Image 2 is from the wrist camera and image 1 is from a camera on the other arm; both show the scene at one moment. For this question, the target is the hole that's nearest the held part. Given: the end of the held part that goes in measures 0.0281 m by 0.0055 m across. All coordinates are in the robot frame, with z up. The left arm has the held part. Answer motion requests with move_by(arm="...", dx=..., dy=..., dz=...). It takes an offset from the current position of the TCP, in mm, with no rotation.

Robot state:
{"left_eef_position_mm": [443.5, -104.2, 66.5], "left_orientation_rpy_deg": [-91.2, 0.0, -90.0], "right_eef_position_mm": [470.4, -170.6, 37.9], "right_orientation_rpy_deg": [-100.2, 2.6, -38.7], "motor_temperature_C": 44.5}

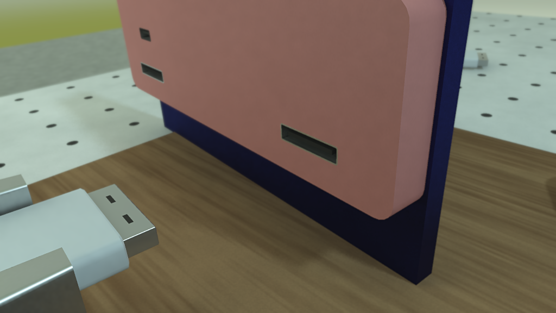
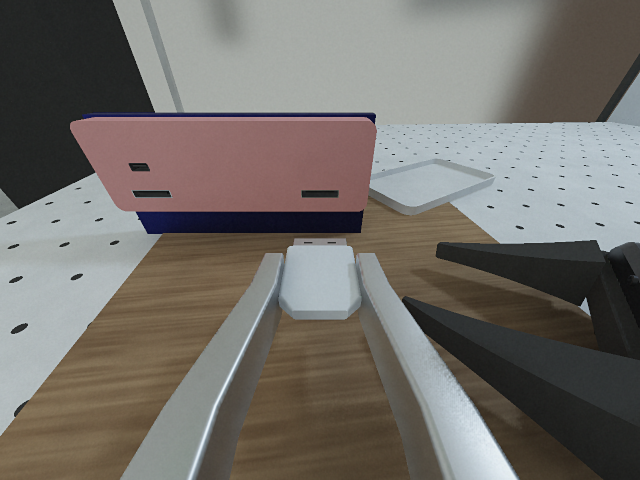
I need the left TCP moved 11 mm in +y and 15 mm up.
move_by(arm="left", dx=0.0, dy=11.0, dz=15.0)

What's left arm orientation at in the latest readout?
[-91.2, 0.0, -90.0]
